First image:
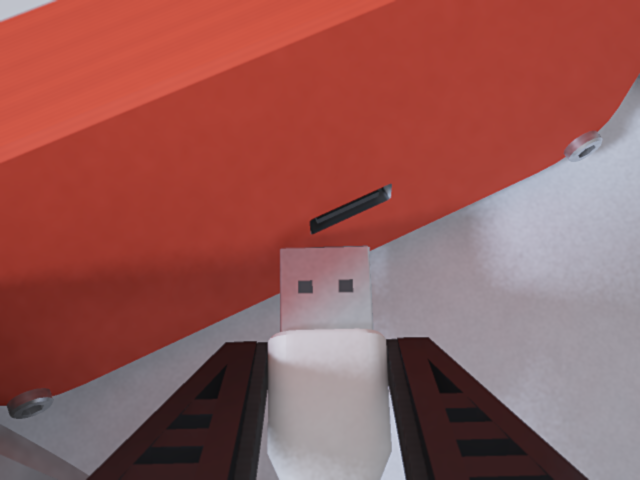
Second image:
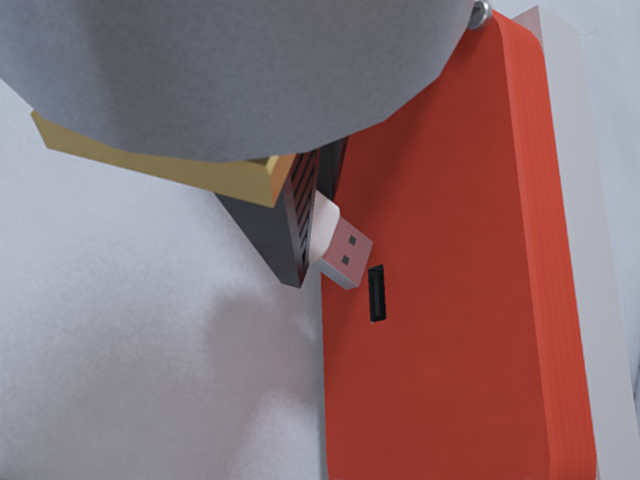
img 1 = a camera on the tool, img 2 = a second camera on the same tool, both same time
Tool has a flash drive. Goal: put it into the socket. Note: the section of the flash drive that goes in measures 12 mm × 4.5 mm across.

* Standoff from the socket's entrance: 3.7 mm
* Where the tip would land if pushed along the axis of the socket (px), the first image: (312, 229)
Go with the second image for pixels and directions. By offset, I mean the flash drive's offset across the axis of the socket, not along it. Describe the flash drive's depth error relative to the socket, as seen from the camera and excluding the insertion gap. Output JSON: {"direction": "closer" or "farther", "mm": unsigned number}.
{"direction": "farther", "mm": 2.8}
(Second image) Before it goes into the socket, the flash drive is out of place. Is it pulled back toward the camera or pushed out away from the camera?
Pushed out
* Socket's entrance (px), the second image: (376, 293)
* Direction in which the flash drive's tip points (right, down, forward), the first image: [-0.02, -0.92, 0.38]
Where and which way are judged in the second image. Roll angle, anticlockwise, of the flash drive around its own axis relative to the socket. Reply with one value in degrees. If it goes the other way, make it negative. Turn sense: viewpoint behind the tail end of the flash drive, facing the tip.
-1
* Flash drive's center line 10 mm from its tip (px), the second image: (328, 241)
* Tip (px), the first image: (324, 252)
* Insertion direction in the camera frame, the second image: [0.76, 0.16, 0.63]
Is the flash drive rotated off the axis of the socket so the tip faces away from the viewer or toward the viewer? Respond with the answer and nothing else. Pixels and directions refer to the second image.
Toward
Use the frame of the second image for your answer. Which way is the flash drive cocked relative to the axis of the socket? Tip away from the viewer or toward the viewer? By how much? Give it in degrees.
9° toward
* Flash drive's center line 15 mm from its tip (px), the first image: (327, 360)
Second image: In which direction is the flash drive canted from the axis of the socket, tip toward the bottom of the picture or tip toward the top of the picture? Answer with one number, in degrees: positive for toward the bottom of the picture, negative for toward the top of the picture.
+23
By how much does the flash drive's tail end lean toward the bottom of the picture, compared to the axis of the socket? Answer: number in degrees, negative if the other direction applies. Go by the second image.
-23
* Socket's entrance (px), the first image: (351, 209)
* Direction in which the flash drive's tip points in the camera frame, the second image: [0.72, 0.54, 0.44]
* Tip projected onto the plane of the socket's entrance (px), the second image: (372, 268)
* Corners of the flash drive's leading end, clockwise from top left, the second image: (360, 246), (374, 242), (359, 287), (346, 290)
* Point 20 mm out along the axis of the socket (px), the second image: (307, 282)
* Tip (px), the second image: (360, 266)
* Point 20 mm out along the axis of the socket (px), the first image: (421, 334)
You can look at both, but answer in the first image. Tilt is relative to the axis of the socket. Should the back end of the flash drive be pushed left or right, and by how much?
Right, 24°
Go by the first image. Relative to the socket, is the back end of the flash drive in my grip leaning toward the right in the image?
No
